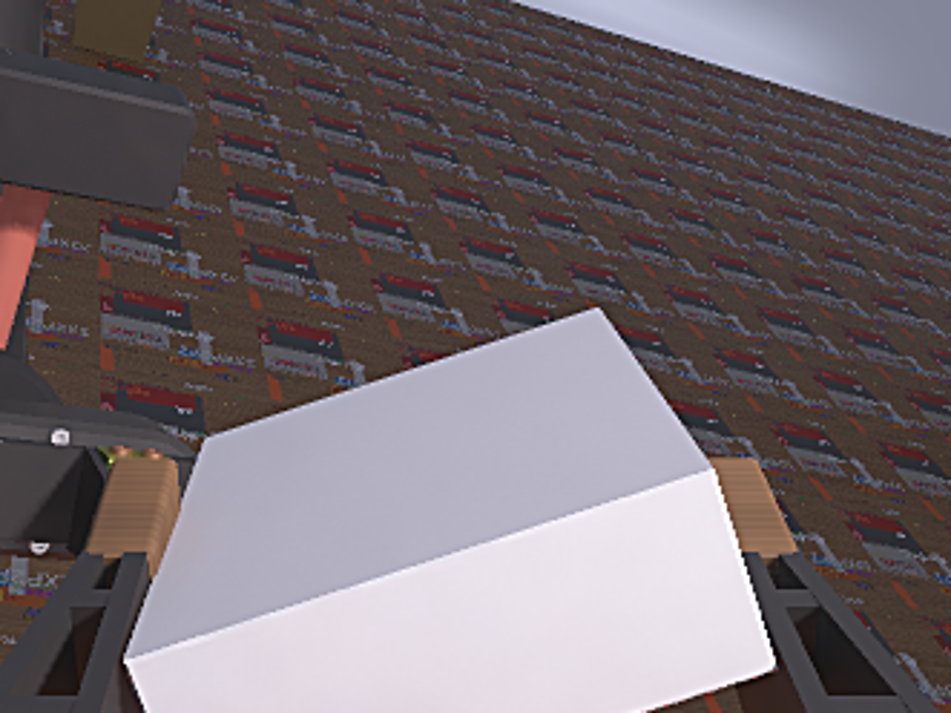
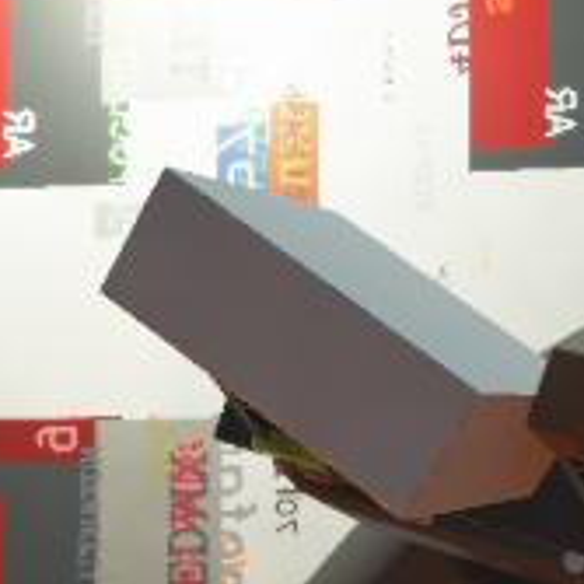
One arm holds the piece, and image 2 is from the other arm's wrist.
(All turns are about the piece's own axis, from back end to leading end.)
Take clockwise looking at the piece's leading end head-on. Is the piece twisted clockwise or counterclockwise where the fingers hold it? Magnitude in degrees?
clockwise, 19°
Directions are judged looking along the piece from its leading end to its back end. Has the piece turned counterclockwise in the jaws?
no
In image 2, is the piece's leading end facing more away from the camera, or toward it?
toward
